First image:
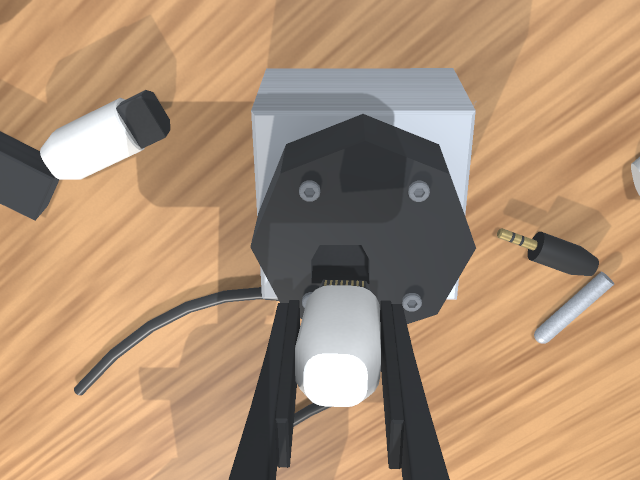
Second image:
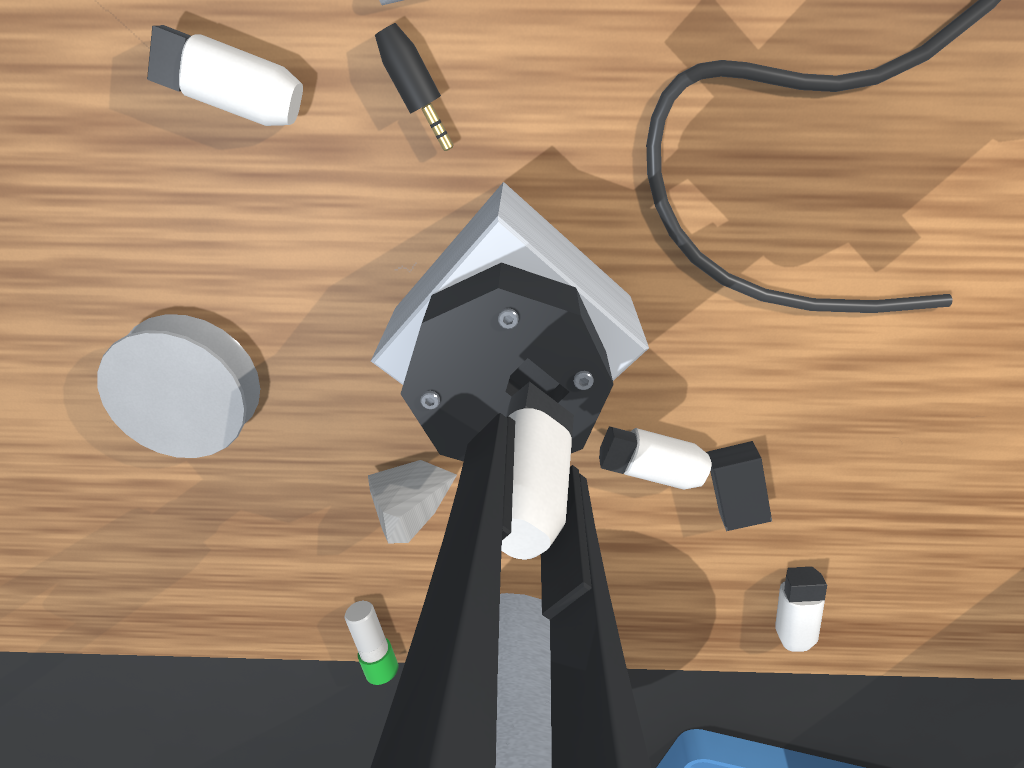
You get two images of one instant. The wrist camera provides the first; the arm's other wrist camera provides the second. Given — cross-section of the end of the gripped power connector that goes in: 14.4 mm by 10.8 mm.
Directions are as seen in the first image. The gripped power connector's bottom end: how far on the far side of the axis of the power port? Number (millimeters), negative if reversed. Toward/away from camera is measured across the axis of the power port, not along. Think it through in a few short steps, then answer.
The first image: tip at (344, 301), power port at (340, 264)
The second image: tip at (537, 409), power port at (534, 389)
Let g be the gap along the axis, d the offset away from the first image's camera, and s the offset to the right in the first image
s ≈ 1.0 mm
In the first image it looks 8.6 mm out along the axis: 0.51 g + 0.86 d = 8.6
In the second image it looks 4.9 mm out along the axis: 0.49 g - 0.64 d - 0.59 s = 4.9
Solving: g = 13.7 mm, d = 1.9 mm
Answer: 1.9
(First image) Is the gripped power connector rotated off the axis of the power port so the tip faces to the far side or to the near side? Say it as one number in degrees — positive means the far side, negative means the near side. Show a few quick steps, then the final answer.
If it were straight, the gripped power connector would be seen about 33° from end-on
It's seen about 22° from end-on
Its rear end leans 33 - 22 = 11° to the near side, so its tip points to the far side
Answer: 11
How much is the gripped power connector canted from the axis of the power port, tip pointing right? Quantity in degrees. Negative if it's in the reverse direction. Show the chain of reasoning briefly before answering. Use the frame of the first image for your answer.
Tip at (344, 301)
30 mm back along its center line: (338, 358)
If it were straight, that would be at (344, 384)
The difference has a component of 6.8 px left
At about 5.07 px/mm, that's 6.8 / 5.07 = 1.3 mm
Its rear end leans asin(1.3 / 30) = 2° that way, so its tip points right
Answer: 2
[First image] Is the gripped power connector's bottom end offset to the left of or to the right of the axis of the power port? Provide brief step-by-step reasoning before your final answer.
Tip at (344, 301), power port at (340, 264)
Gap along the axis ≈ 13.8 mm
Pushed straight in, it lands at (344, 271)
Its miss has a component of 3.9 px right
Scale that way ≈ 3.96 px/mm
Offset = 3.9 / 3.96 = 1.0 mm
Answer: Right
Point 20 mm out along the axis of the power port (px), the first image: (340, 309)
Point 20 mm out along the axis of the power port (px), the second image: (534, 430)
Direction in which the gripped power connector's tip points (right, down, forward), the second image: [0.12, -0.63, 0.77]
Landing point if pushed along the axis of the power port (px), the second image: (536, 382)
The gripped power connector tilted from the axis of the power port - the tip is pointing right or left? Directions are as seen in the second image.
Right
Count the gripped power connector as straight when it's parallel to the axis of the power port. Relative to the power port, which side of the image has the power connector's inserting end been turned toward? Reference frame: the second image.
Right
